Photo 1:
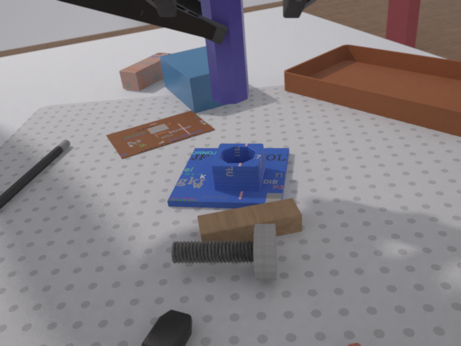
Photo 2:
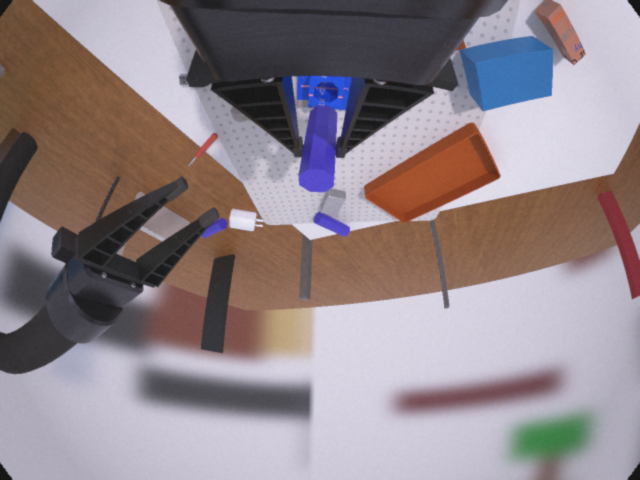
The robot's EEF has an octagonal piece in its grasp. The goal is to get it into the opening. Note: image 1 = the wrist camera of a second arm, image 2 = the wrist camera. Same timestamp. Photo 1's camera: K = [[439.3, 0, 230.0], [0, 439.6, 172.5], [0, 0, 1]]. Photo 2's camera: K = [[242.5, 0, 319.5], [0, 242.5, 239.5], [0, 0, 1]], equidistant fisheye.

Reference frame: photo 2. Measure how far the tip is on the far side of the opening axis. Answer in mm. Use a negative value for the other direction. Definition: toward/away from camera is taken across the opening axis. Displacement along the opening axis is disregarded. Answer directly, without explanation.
-0.3
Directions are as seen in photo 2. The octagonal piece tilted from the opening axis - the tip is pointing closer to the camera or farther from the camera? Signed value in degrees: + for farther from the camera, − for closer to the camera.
-1.0
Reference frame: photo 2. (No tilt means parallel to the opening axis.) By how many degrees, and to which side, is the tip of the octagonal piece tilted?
3.1° to the right
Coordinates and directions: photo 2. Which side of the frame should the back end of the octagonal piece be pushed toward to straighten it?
Right
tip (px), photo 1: [230, 96]
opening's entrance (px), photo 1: [237, 154]
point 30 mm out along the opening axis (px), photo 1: [233, 113]
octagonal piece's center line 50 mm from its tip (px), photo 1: [223, 14]
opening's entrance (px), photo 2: [326, 92]
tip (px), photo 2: [323, 116]
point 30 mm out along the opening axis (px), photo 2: [326, 108]
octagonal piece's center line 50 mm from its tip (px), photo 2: [318, 158]
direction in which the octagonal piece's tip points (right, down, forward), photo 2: [0.07, -0.90, 0.44]
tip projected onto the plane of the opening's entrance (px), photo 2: [324, 92]
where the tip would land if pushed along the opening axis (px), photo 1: [237, 155]
